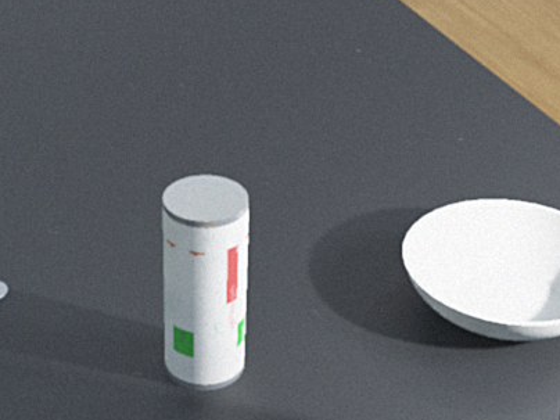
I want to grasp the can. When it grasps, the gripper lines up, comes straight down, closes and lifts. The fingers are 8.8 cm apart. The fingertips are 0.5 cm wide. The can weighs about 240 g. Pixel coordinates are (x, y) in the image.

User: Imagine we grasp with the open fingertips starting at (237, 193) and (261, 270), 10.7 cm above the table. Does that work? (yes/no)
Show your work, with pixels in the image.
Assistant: Way in: clear.
The fingers overlap it by 2.7 cm from their tips.
They meet a corner or a slope.
That's too steep for friction to hold.
Answer: no
